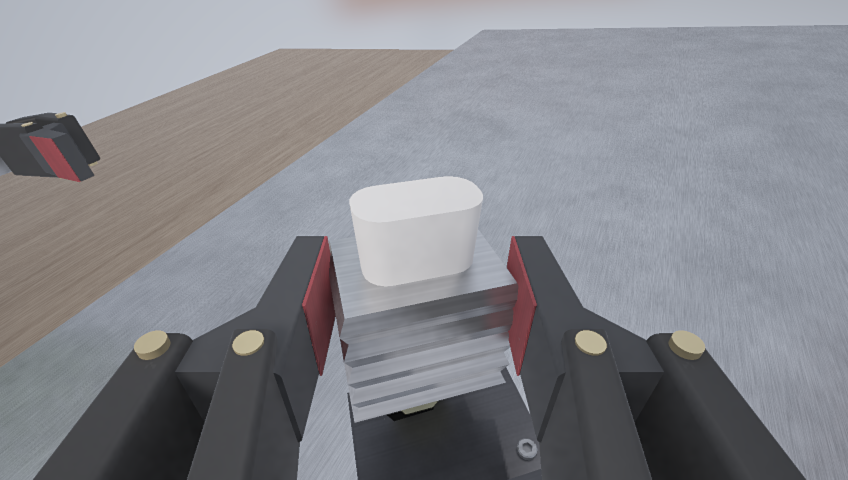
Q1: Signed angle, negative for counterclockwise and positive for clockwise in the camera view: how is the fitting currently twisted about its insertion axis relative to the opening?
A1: -2°

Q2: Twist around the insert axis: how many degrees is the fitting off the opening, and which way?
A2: 2°, counterclockwise

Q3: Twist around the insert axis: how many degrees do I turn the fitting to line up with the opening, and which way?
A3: 2°, clockwise

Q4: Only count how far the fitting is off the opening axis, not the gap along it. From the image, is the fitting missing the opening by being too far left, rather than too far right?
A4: No

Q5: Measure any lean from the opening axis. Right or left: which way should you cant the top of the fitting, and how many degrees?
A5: Left, 6 degrees
